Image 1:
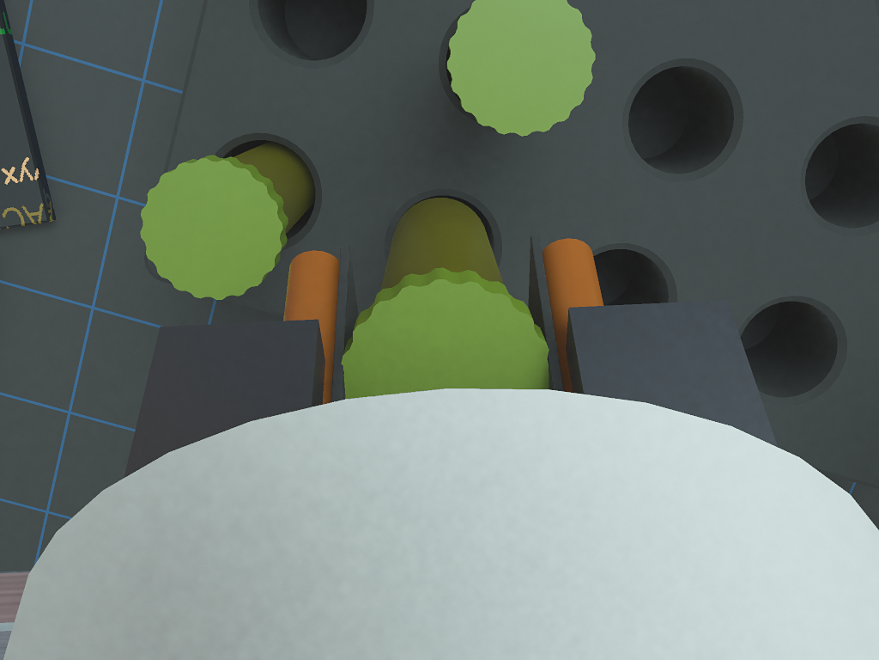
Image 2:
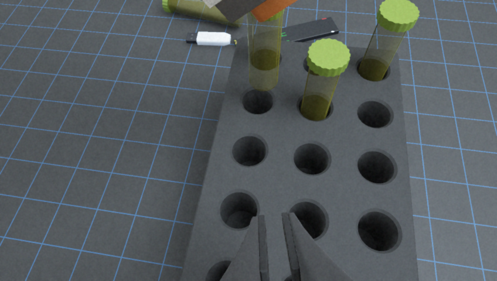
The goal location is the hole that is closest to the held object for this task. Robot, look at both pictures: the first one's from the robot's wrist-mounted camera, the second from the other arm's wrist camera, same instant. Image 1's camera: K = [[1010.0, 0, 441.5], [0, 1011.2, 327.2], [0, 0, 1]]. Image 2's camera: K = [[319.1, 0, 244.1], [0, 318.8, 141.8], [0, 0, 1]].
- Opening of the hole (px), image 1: (443, 248)
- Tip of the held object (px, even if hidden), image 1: (440, 244)
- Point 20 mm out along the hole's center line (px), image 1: (444, 265)
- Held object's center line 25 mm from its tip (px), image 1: (441, 268)
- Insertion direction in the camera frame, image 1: [-0.01, -0.25, 0.97]
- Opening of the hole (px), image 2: (257, 100)
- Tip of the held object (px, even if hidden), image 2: (263, 80)
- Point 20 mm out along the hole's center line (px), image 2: (257, 81)
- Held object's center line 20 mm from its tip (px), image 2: (263, 59)
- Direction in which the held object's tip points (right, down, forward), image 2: [0.04, 0.48, 0.87]
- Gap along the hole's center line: 18.9 mm
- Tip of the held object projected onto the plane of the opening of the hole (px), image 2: (263, 98)
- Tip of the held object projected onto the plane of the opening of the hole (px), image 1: (439, 229)
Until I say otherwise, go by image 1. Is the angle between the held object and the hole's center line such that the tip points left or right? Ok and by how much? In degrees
0 degrees
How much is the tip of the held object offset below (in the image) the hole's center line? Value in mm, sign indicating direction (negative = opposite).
-3.9
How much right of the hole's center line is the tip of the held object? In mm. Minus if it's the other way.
-0.8
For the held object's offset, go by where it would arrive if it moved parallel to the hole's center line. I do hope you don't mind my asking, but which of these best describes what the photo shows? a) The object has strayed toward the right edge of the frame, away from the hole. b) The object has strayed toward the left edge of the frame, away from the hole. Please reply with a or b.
b
